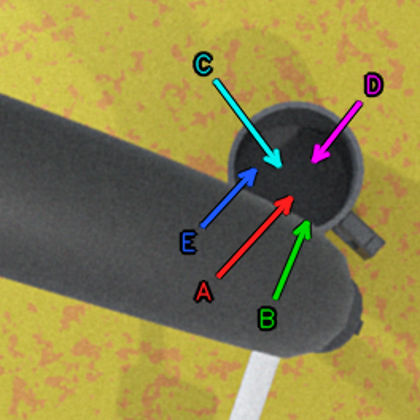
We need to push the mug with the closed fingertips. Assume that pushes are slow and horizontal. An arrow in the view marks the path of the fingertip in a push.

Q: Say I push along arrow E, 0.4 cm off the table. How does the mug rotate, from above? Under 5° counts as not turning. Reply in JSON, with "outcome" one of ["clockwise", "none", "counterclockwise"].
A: {"outcome": "clockwise"}
